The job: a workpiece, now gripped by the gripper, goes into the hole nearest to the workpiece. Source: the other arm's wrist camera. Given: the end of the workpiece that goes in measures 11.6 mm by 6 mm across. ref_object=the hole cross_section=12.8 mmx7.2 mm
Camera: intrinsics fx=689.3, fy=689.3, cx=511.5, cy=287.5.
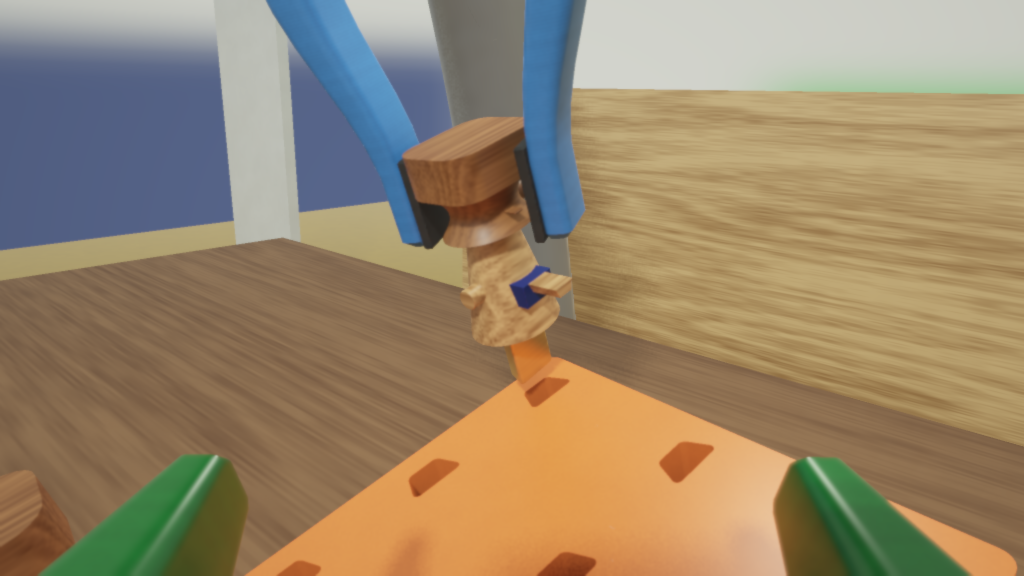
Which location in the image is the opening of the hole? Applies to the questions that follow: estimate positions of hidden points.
(544, 389)
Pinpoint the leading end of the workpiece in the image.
(529, 369)
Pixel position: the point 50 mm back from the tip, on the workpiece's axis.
(478, 183)
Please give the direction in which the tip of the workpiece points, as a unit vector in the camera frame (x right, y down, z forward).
[0.23, 0.86, 0.46]
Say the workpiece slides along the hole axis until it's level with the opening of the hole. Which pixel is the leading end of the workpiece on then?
(534, 389)
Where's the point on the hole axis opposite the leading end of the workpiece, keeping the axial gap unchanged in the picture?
(538, 368)
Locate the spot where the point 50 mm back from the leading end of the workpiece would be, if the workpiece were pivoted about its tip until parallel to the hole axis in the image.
(478, 183)
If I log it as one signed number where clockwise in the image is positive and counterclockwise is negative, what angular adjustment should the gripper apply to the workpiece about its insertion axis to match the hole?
6°
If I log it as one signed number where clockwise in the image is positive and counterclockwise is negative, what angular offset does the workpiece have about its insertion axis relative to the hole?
-6°
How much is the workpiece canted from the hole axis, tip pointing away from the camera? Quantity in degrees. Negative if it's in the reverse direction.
0
